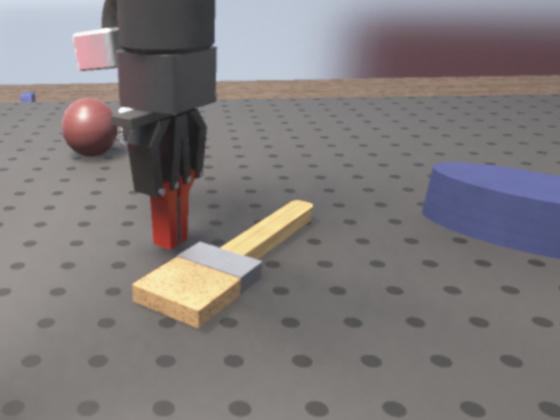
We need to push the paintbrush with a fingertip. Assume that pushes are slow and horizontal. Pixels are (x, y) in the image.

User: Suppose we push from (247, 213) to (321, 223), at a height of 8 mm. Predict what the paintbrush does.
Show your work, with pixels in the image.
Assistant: In the image, it goes mostly right.
The center of mass is at (229, 259).
The push's line passes above the center of mass.
Pushing right, above the center of mass, turns it clockwise.
Answer: It slides, and turns clockwise by about 20° (seen from above).
